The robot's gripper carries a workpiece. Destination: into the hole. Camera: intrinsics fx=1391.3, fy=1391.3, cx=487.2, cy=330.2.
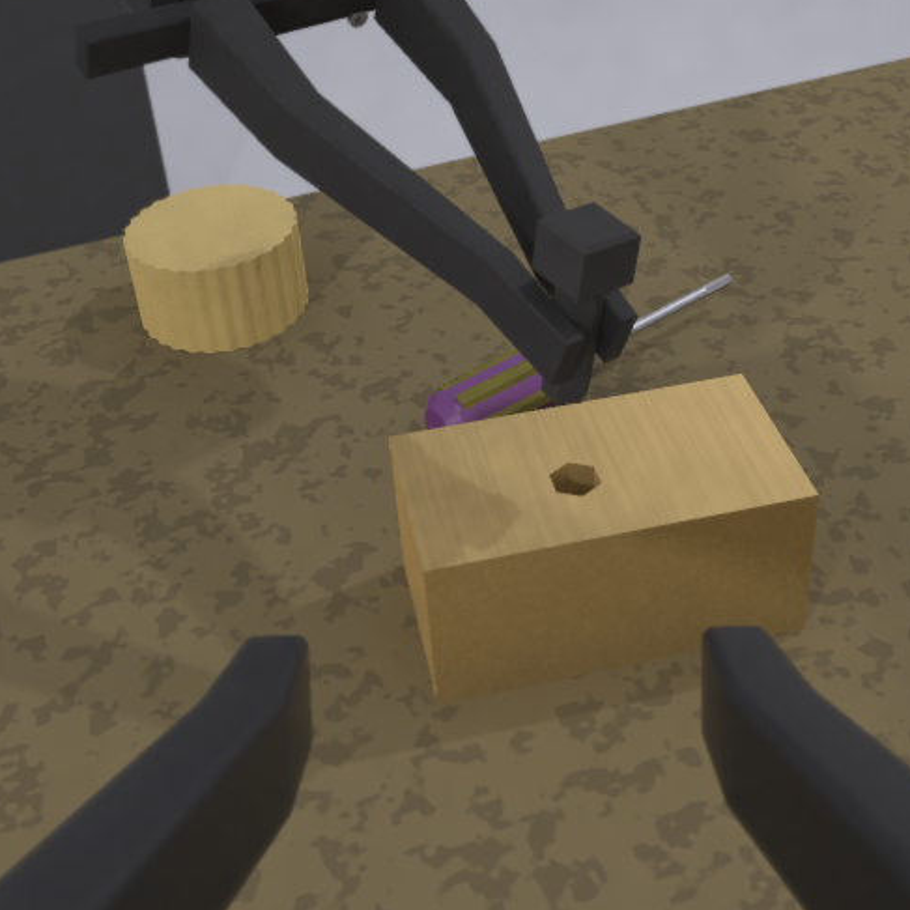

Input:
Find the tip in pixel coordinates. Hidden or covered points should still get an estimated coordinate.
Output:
[564, 390]
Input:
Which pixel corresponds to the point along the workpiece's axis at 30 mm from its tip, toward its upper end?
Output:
[584, 261]
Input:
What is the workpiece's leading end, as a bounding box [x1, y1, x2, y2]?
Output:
[541, 377, 587, 403]
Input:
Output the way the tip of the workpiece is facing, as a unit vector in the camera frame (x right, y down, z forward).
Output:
[-0.09, 0.81, 0.58]
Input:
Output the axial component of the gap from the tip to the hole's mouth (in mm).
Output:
22 mm
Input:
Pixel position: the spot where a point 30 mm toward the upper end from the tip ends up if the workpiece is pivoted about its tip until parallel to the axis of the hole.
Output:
[561, 259]
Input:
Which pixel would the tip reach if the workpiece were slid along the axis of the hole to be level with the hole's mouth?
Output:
[567, 476]
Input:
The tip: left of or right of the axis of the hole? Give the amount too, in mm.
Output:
Left, 2 mm
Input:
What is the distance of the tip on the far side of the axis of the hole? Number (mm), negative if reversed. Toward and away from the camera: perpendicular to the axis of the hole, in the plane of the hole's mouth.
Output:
1
